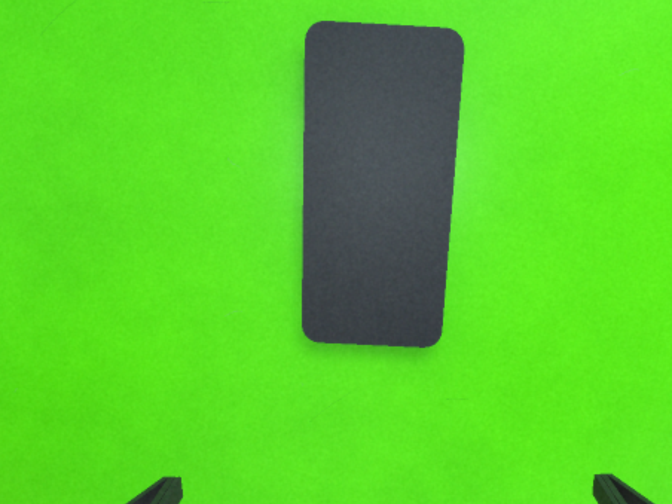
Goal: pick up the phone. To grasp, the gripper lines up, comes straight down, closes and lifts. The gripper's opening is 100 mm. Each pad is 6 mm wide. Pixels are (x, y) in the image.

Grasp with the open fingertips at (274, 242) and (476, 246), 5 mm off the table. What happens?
It's held firmly, and lifts cleanly.
